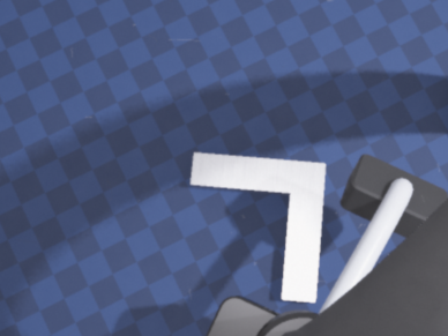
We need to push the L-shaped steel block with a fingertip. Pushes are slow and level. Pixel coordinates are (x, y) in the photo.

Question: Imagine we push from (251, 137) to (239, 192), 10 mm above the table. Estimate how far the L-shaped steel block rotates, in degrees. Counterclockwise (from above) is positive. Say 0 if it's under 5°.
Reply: 22

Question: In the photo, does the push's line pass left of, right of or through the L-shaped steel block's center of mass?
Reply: Left of it

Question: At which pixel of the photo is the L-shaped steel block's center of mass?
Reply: (277, 207)
